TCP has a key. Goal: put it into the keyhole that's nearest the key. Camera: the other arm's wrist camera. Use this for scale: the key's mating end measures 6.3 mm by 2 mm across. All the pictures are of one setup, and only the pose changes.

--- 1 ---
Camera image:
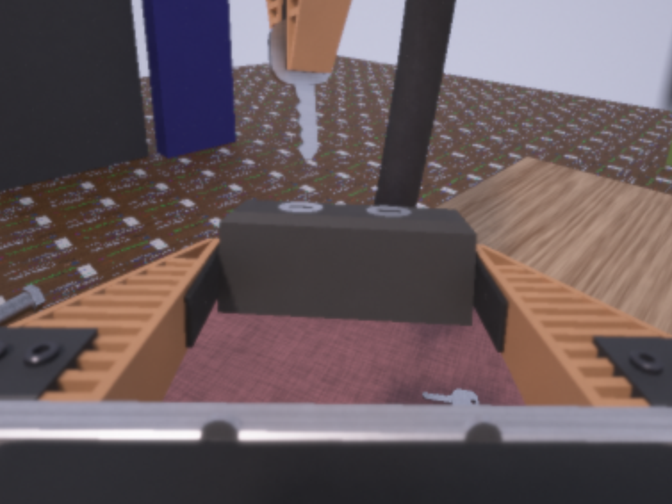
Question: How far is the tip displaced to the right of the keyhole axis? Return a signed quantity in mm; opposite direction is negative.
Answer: 1.3
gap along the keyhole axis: 12.6 mm

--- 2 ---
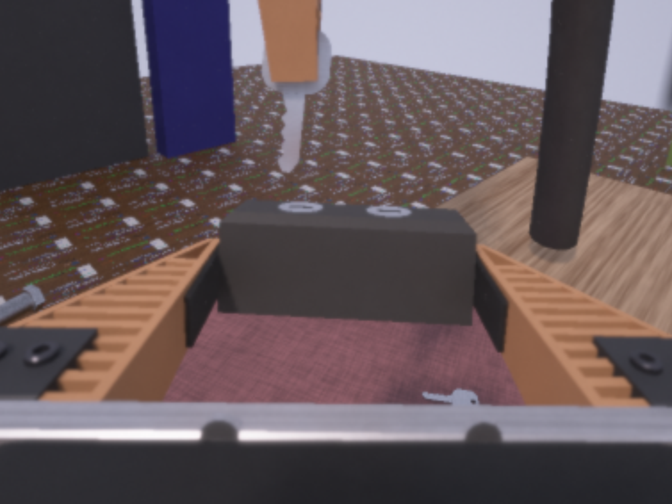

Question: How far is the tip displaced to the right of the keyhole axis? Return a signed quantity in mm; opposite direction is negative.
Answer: -4.3
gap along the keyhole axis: 9.7 mm

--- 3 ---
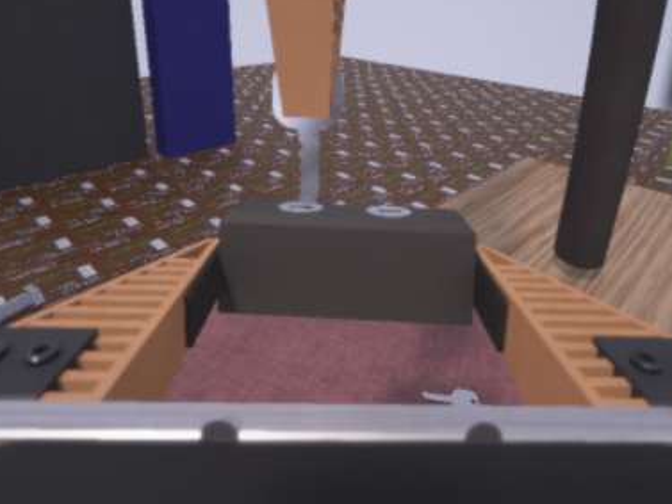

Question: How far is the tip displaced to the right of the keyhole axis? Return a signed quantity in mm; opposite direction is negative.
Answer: 1.8
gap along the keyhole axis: 0.5 mm
